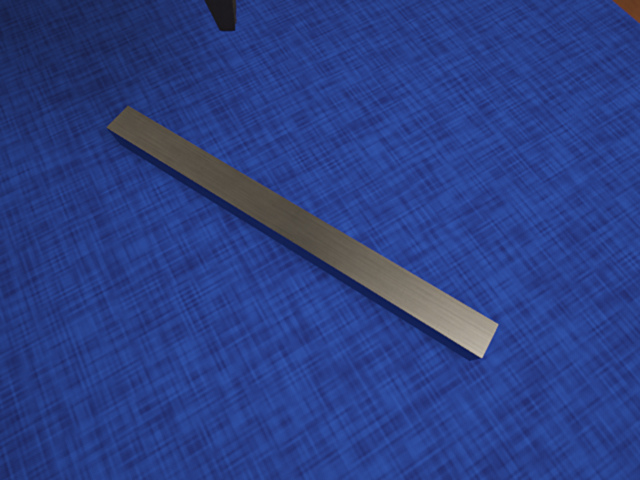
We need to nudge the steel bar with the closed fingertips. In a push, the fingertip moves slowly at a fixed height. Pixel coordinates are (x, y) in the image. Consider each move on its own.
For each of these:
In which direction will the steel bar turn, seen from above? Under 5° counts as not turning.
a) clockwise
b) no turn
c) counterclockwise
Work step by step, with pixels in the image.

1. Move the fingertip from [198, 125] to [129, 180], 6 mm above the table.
Center of mass: [284, 222]
Looking along the push, its line passes 84 mm right of the center of mass.
Pushing on the right turns it counterclockwise.
Answer: c

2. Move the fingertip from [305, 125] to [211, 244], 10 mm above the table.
Center of mass: [284, 222]
Looking along the push, its line passes 24 mm right of the center of mass.
Pushing on the right turns it counterclockwise.
Answer: c

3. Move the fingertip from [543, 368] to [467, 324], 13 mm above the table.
Center of mass: [284, 222]
The line of the push goes through the center of mass.
That leaves almost no lever to turn it.
Answer: b

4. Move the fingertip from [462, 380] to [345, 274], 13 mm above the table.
Center of mass: [284, 222]
The line of the push goes through the center of mass.
That leaves almost no lever to turn it.
Answer: b

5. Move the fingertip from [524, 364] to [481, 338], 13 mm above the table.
Center of mass: [284, 222]
The line of the push goes through the center of mass.
That leaves almost no lever to turn it.
Answer: b
